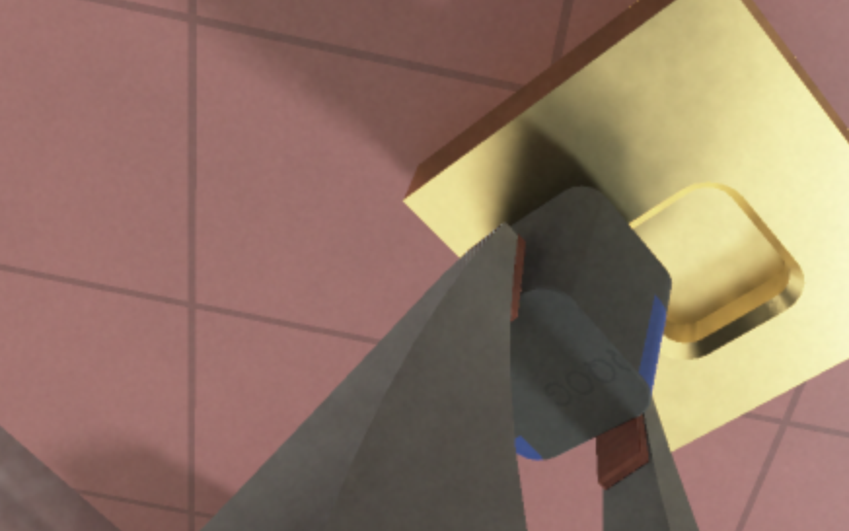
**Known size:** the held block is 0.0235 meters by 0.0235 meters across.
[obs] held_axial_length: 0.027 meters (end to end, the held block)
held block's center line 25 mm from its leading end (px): (542, 370)
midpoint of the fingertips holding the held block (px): (560, 315)
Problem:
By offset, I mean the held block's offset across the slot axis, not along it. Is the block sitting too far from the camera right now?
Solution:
No
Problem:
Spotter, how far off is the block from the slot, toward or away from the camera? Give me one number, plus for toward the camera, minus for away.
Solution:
+3.6 mm
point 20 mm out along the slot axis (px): (703, 357)
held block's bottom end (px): (577, 268)
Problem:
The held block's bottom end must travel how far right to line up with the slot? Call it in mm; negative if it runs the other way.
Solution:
+18.5
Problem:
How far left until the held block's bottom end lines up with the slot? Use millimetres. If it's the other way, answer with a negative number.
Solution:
-18.5
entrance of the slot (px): (696, 276)
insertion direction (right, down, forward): [0.06, -0.50, 0.87]
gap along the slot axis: 3.4 mm
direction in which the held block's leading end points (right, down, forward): [0.19, -0.47, 0.86]
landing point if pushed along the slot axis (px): (578, 256)
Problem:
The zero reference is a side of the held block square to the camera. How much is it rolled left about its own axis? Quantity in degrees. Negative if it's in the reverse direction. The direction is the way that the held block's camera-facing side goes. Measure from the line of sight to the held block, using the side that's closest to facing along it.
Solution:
-35
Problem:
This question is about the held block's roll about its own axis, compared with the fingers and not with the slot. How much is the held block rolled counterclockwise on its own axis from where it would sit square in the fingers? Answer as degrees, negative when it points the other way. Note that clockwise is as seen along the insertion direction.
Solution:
0
